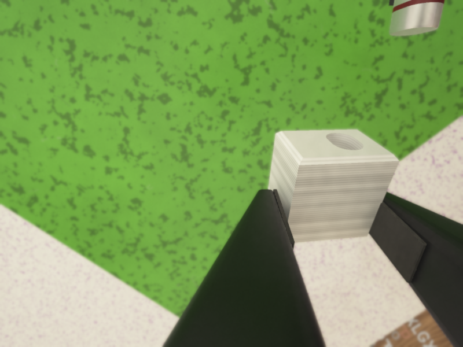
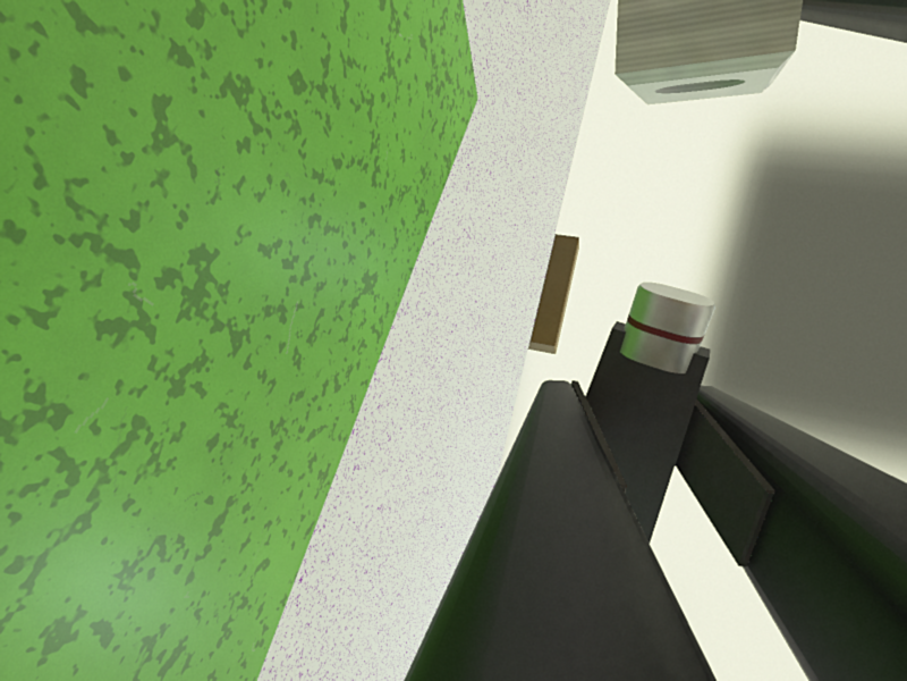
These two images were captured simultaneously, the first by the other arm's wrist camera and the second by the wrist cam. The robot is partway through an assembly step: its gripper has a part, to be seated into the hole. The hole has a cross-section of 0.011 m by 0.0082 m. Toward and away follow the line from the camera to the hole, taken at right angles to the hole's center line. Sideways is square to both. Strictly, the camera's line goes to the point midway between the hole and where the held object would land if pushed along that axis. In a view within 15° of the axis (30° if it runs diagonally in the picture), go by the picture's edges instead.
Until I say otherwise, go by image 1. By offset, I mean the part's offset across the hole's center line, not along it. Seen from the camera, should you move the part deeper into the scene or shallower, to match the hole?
Shallower

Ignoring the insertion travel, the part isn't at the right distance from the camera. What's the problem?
It's too far from the camera.

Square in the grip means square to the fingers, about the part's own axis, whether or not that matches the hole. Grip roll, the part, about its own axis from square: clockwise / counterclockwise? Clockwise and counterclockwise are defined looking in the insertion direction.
counterclockwise

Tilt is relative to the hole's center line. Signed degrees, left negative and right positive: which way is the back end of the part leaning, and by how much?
-8.1°

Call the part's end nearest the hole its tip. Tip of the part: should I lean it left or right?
Left.

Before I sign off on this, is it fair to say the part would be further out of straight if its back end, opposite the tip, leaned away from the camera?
Yes

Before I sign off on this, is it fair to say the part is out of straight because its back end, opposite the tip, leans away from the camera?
Yes

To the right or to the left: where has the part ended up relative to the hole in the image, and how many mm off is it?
To the right, 7 mm

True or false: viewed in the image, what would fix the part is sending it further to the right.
False
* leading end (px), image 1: (412, 31)
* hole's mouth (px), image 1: (344, 141)
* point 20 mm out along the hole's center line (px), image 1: (367, 61)
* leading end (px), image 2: (676, 293)
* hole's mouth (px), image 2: (698, 86)
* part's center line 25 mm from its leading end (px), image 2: (622, 446)
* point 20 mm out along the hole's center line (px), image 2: (685, 238)
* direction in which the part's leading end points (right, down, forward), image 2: [0.16, -0.90, -0.39]
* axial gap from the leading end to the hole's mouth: 26 mm
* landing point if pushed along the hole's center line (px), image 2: (694, 77)
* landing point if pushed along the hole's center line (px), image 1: (374, 139)

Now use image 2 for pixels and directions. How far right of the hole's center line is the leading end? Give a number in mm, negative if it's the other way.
-1
